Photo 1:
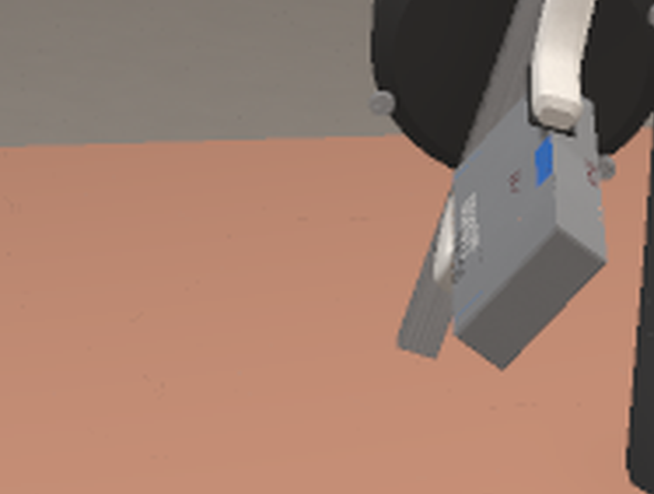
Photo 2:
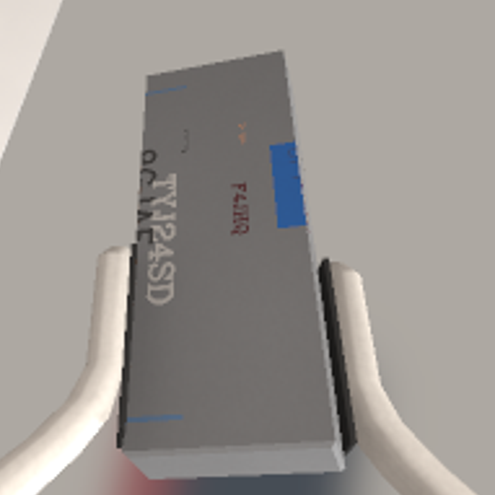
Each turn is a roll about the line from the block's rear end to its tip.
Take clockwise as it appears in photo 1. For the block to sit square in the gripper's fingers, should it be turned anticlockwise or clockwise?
Anticlockwise
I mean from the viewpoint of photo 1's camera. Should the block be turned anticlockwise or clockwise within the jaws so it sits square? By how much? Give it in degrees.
Anticlockwise, 21°
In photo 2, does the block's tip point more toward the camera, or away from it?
Away
